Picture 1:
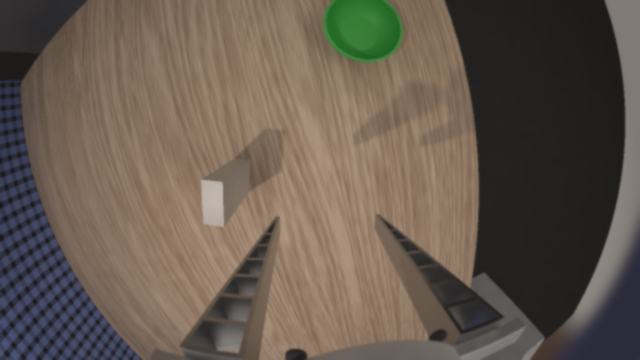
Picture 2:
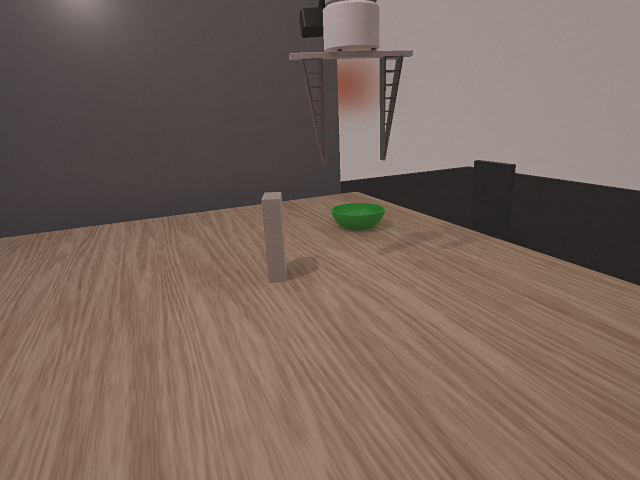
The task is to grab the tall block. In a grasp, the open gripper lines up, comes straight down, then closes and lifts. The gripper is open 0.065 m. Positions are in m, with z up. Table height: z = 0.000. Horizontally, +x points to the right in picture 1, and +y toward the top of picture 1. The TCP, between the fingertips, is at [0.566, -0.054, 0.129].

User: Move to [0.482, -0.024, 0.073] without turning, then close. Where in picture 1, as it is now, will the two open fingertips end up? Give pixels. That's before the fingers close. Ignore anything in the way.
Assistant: [196, 166] and [263, 164]

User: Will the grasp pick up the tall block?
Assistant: No.
